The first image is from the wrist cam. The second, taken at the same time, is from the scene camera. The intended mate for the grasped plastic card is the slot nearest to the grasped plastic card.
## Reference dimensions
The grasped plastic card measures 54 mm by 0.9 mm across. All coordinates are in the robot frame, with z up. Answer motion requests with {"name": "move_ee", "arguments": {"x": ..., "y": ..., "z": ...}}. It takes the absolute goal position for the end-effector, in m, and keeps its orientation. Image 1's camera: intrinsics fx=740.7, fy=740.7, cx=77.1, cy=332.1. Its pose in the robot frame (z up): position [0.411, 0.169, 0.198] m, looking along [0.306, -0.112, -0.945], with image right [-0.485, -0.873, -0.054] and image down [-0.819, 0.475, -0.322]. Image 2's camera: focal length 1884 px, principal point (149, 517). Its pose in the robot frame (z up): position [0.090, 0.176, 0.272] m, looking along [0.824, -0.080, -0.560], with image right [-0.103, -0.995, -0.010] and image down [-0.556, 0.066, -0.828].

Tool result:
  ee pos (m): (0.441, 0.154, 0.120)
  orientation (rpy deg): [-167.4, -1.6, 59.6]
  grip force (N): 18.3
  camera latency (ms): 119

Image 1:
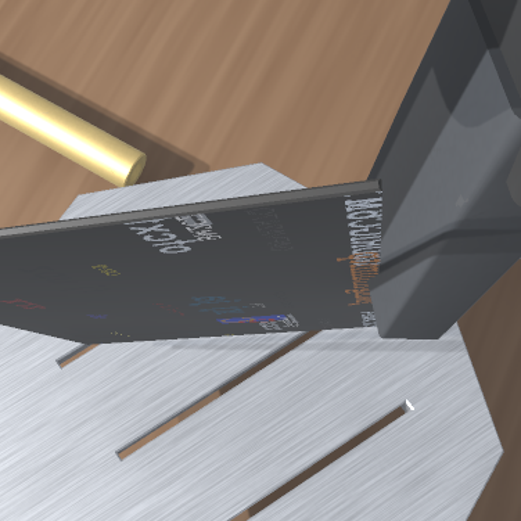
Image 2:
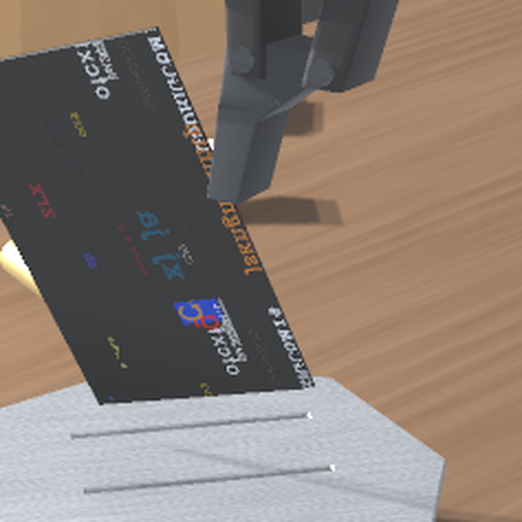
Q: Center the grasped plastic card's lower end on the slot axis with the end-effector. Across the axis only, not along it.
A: {"name": "move_ee", "arguments": {"x": 0.435, "y": 0.153, "z": 0.120}}
